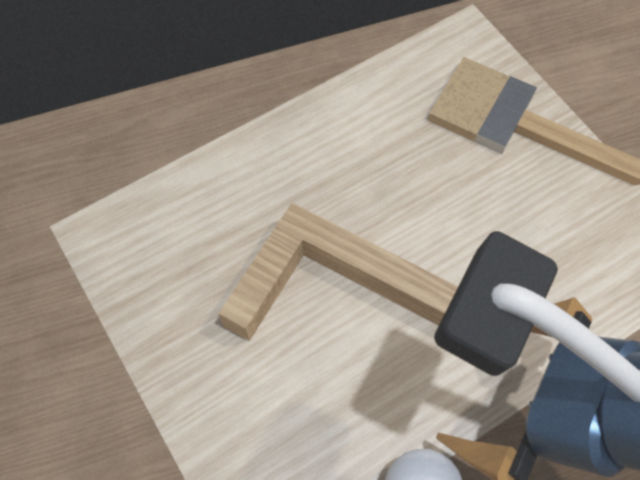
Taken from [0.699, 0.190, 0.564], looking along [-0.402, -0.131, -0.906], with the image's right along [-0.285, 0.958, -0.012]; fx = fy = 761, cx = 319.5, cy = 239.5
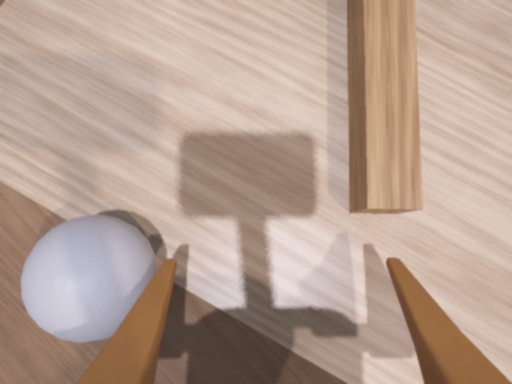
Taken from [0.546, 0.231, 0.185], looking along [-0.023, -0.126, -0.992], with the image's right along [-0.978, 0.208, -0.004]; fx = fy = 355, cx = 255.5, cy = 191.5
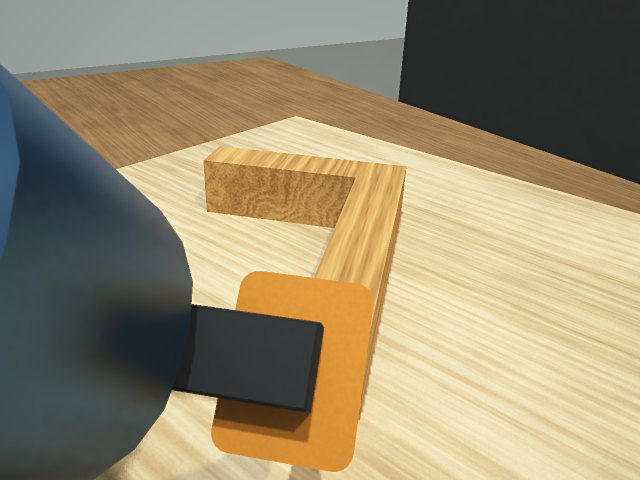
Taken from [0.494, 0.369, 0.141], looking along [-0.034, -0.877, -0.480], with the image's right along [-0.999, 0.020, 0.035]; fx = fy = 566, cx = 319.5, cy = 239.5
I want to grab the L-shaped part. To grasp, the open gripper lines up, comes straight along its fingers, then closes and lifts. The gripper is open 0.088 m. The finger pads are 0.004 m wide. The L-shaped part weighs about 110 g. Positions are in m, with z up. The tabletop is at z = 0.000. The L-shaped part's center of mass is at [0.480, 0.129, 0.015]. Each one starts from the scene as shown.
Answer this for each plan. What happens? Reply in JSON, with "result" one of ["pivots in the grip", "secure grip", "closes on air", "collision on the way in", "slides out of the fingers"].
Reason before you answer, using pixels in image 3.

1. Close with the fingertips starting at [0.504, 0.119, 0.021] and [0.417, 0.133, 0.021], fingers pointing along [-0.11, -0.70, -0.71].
Open fingertips: [280, 209] and [463, 226]
Their height above the table: 0.021 m
Way in: clear.
The fingers overlap it by 0.016 m from their tips.
Width at the pads: 0.024 m
Once gripped, the pads press on it head-on.
Weight: about 110 g
Center of mass: [330, 229]
The pads can hold that.
Answer: {"result": "secure grip"}

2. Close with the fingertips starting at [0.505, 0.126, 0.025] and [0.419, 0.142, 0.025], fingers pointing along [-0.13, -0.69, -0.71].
Open fingertips: [276, 207] and [465, 228]
Their height above the table: 0.025 m
Way in: clear.
The fingers overlap it by 0.010 m from their tips.
Width at the pads: 0.024 m
Once gripped, the pads press on it head-on.
Weight: about 110 g
Center of mass: [330, 229]
The pads can hold that.
Answer: {"result": "secure grip"}
